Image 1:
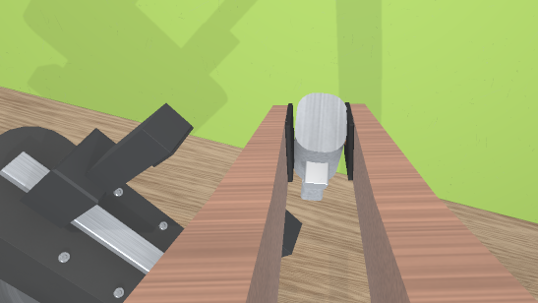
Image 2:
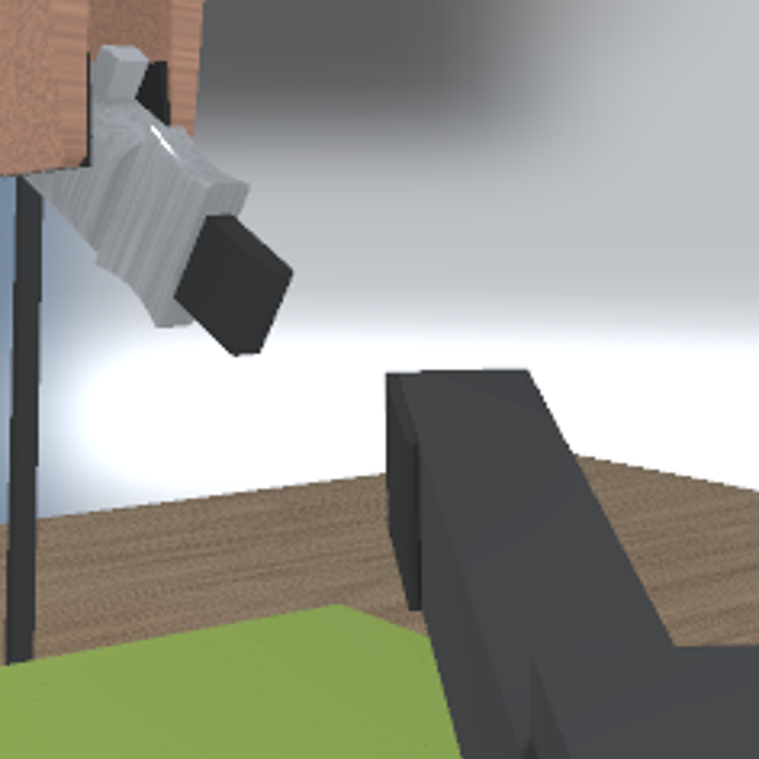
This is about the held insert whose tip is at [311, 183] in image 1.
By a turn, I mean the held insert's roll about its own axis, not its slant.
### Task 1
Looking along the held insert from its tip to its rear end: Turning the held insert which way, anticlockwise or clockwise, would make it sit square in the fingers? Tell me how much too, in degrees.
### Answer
5 deg clockwise
